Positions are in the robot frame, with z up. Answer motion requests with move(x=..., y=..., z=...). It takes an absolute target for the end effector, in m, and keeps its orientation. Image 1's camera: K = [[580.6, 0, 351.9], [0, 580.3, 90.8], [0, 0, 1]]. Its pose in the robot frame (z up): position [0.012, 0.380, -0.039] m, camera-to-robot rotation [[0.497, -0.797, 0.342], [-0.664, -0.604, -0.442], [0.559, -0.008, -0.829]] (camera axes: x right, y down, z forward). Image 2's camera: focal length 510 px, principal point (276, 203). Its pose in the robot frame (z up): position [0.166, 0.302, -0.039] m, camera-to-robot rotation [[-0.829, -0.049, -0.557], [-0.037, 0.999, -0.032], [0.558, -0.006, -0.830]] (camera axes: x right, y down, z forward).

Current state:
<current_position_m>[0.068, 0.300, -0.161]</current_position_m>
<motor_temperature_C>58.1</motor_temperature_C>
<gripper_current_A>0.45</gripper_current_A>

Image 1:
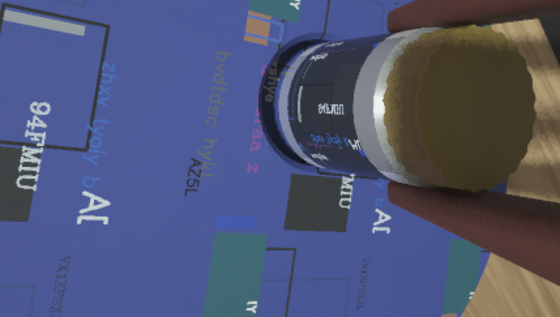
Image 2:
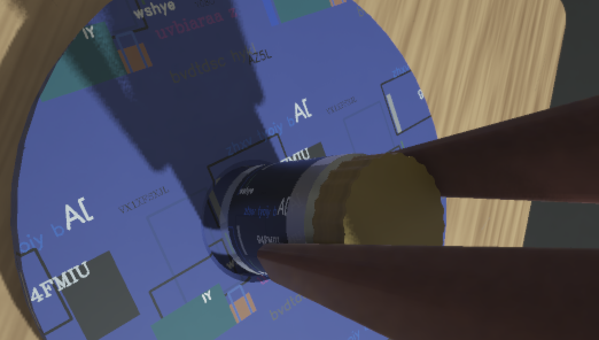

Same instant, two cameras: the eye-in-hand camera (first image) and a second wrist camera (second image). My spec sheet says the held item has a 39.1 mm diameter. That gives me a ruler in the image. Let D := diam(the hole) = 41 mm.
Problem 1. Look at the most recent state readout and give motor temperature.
58.1 C
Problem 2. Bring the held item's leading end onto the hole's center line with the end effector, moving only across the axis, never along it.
move(x=0.069, y=0.301, z=-0.161)
